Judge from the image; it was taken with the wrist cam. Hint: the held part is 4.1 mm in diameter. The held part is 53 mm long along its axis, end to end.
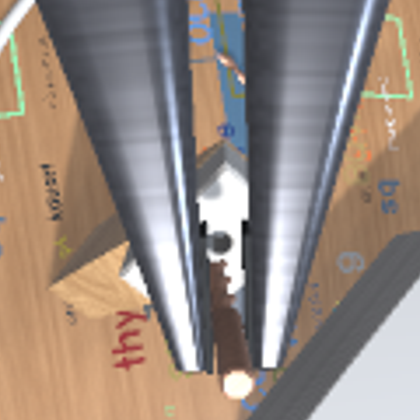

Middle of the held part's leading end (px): (216, 265)
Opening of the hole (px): (219, 242)
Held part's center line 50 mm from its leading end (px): (235, 375)
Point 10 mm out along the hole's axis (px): (219, 257)
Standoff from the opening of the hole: 14.4 mm
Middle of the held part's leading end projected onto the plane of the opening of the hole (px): (216, 242)
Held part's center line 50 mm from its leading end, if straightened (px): (217, 390)
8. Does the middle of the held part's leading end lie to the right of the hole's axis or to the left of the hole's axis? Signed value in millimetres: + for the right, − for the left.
-0.5
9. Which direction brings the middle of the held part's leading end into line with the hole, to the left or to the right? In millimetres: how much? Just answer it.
Right, 0.5 mm
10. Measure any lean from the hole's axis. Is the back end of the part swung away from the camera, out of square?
No
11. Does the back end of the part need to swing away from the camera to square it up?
Yes
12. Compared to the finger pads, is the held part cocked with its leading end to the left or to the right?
Left
